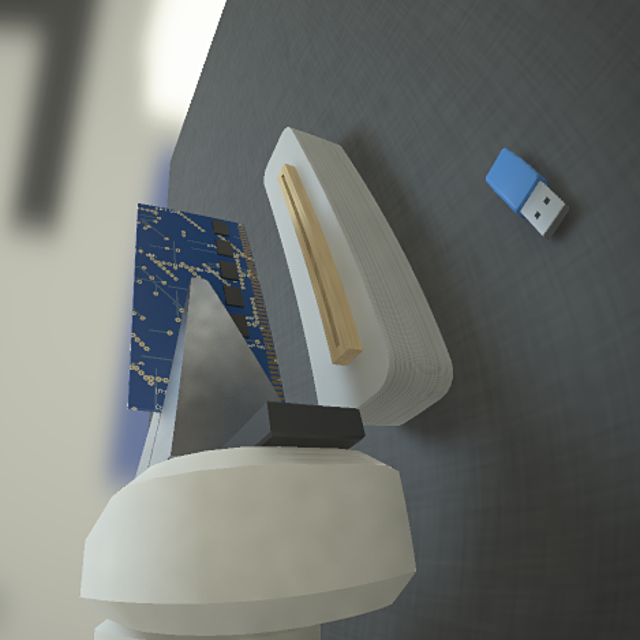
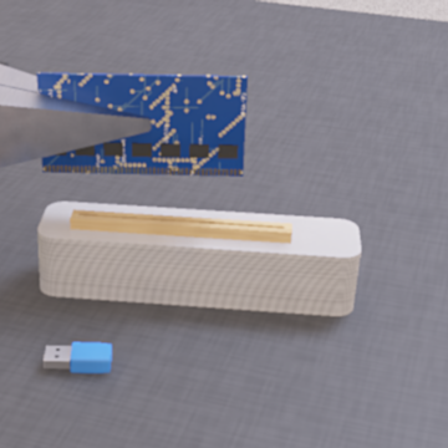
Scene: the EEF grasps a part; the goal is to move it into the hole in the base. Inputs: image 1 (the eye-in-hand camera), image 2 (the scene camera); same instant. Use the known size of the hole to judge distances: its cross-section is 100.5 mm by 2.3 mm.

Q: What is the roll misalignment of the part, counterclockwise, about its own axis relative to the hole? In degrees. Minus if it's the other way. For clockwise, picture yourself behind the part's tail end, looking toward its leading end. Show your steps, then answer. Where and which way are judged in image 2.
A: Across its leading end, its midline runs from (47, 172) to (237, 176)
Matched to the hole, that would run from (48, 170) to (237, 178)
So it's rolled about 3° counterclockwise
Answer: +3

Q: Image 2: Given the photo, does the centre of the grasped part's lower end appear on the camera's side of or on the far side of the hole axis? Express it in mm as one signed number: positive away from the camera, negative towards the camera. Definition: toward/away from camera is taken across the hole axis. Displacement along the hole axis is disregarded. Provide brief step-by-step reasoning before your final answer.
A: Image 2: leading end at (142, 174), hole at (181, 220)
Image 1: leading end at (263, 303), hole at (306, 242)
Let g be the gap along the axis, d the offset away from image 2's camera, and s the offset to the right in image 2
s ≈ -19.5 mm
In image 2 it looks 22.5 mm out along the axis: 0.89 g + 0.46 d + 0.01 s = 22.5
In image 1 it looks 27.2 mm across the axis (down is positive): 0.85 d - 0.52 s = 27.2
Solving: g = 15.1 mm, d = 20.1 mm
Answer: +20.1

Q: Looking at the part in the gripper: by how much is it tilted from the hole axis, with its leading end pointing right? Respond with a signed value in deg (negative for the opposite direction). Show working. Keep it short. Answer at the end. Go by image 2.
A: Leading end at (142, 174)
50 mm back along its center line: (141, 77)
If it were straight, that would be at (143, 77)
The difference has a component of 2.1 px left
At about 2.12 px/mm, that's 2.1 / 2.12 = 1.0 mm
Its tail end leans asin(1.0 / 50) = 1° that way, so its leading end points right
Answer: +1
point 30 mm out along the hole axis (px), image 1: (240, 225)
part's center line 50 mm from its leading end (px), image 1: (137, 282)
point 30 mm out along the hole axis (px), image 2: (183, 164)
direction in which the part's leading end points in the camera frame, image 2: [0.00, 0.85, 0.52]
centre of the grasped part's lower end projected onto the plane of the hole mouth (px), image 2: (142, 201)
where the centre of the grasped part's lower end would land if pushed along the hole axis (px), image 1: (297, 310)

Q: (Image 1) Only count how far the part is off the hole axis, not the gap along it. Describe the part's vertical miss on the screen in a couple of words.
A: Too far down

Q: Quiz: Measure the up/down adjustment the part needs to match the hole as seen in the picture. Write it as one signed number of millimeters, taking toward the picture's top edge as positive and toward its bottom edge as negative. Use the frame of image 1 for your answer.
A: +27.6 mm

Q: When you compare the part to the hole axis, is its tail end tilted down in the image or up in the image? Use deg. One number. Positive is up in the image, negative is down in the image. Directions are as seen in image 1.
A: -1
